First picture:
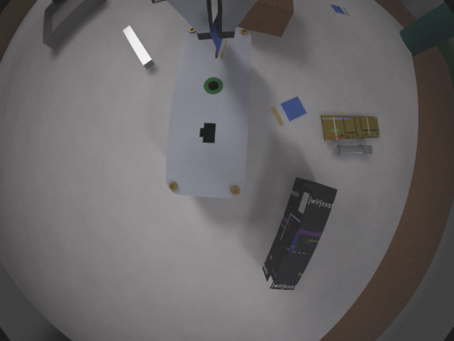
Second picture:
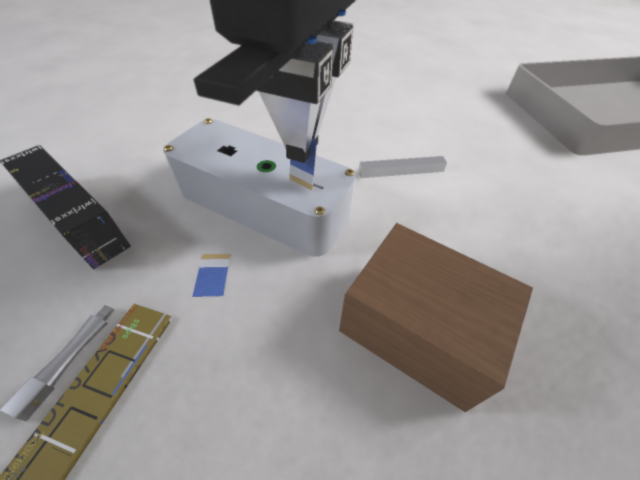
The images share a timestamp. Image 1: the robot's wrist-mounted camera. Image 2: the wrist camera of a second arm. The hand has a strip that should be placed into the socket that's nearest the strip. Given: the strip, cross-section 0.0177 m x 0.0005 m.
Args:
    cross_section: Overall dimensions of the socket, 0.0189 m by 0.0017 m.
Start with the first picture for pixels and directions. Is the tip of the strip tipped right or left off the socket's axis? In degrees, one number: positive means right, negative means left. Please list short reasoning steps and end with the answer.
Tip at (224, 50)
30 mm back along its center line: (214, 21)
If it were straight, that would be at (224, 21)
The difference has a component of 10.6 px left
At about 1.86 px/mm, that's 10.6 / 1.86 = 5.7 mm
Its upper end leans asin(5.7 / 30) = 11° that way, so its tip points right
So: 11
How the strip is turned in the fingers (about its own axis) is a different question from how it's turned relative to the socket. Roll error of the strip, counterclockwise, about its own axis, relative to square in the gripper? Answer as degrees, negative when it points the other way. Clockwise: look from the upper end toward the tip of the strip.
-17
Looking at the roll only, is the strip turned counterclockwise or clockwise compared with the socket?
clockwise
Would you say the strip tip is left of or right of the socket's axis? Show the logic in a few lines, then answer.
Tip at (224, 50), socket at (217, 47)
Gap along the axis ≈ 0.9 mm
Pushed straight in, it lands at (224, 51)
Its miss has a component of 6.7 px right
Scale that way ≈ 1.45 px/mm
Offset = 6.7 / 1.45 = 4.6 mm
So: right
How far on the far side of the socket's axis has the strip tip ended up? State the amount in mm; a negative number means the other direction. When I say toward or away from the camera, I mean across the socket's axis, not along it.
-3.5
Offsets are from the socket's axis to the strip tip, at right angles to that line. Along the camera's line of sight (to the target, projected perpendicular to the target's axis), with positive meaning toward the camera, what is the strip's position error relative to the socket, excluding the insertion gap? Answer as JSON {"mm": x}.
{"mm": 3.5}
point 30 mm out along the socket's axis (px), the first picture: (216, 18)
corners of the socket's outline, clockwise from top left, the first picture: (217, 38), (219, 38), (217, 58), (215, 57)
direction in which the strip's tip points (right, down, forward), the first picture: [0.17, -0.07, 0.98]
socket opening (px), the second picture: (309, 182)
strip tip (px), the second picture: (300, 184)
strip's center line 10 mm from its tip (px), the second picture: (301, 169)
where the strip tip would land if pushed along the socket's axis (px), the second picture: (300, 185)
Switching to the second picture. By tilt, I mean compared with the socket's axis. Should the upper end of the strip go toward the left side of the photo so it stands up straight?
Yes
